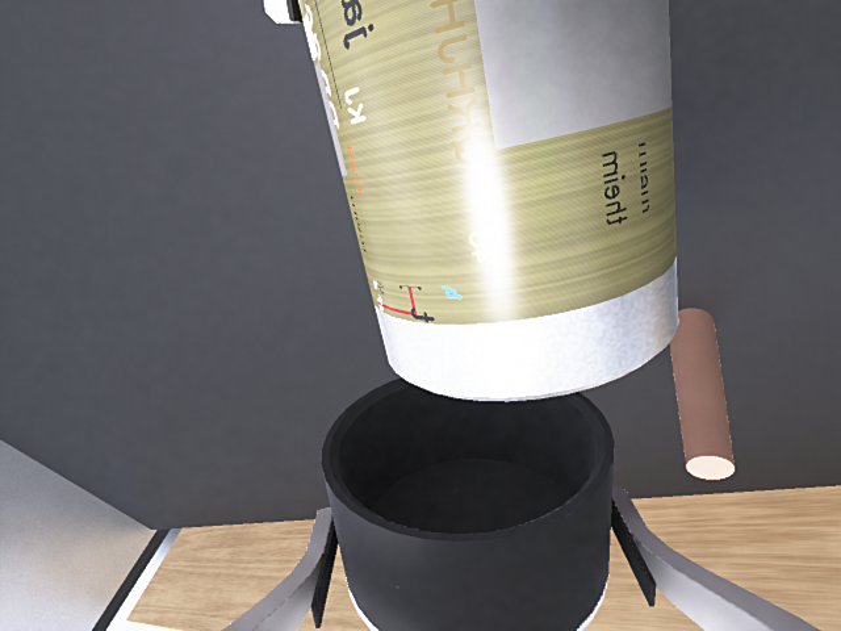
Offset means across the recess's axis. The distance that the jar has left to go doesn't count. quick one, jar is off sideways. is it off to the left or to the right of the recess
to the right

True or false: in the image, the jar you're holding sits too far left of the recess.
False

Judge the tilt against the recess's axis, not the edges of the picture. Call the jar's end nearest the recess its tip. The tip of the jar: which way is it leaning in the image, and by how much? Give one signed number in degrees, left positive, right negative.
-6°

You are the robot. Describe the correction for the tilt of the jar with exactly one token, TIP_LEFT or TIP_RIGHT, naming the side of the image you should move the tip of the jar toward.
TIP_LEFT

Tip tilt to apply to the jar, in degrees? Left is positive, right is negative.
+6°

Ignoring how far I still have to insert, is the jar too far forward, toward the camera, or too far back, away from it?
It's too far forward.

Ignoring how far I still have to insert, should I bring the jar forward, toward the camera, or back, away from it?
I should bring it back.
